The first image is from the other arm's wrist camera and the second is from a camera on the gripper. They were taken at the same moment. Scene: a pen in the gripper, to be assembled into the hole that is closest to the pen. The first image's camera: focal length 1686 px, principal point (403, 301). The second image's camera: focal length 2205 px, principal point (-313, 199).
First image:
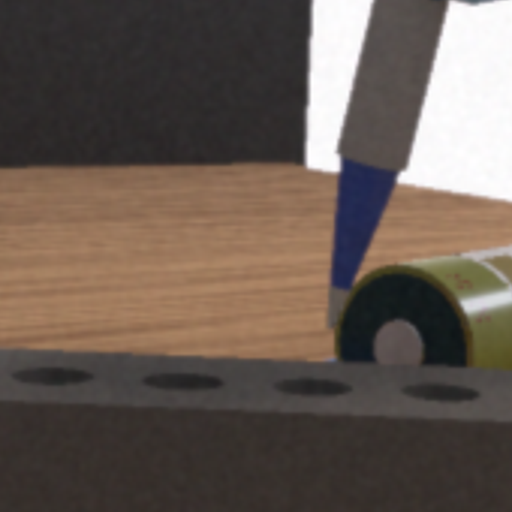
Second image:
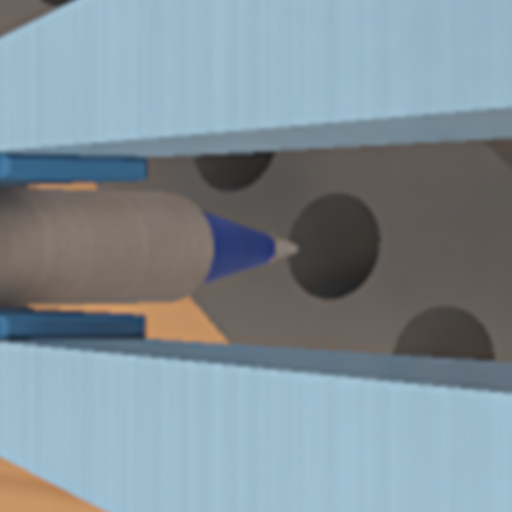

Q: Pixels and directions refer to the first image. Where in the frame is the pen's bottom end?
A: (329, 328)
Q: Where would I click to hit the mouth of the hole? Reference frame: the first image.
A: (312, 387)
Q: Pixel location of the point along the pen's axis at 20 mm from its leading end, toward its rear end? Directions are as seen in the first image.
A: (364, 188)
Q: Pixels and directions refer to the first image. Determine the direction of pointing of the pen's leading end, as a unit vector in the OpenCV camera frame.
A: [-0.24, 0.95, 0.18]
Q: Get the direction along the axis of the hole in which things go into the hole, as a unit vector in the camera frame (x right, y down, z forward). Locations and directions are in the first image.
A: [-0.05, 0.99, 0.16]
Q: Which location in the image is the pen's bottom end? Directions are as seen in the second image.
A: (292, 248)
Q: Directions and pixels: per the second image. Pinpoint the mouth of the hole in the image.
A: (332, 246)
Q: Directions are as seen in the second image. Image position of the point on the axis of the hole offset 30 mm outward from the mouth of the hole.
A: (146, 197)
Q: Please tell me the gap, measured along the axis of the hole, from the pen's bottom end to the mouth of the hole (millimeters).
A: 8.5
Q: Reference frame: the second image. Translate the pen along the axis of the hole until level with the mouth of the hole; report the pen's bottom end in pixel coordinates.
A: (342, 261)
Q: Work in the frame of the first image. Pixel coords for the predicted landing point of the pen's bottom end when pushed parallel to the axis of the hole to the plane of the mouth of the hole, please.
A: (327, 388)
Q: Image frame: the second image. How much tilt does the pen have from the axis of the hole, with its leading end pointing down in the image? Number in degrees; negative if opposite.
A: -7
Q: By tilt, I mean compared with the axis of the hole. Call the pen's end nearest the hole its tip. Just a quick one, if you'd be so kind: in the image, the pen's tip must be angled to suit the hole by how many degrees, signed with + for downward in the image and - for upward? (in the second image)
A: +7°
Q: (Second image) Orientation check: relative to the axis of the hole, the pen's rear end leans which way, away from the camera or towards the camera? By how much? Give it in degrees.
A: 9° towards
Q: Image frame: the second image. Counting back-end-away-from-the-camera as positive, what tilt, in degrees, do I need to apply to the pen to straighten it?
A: 9 degrees
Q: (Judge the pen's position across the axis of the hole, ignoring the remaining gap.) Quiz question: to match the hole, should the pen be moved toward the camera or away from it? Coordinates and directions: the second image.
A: Away from it
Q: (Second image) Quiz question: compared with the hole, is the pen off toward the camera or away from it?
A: Toward it
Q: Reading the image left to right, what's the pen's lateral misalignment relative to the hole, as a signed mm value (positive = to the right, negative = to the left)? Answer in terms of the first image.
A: +2.0 mm
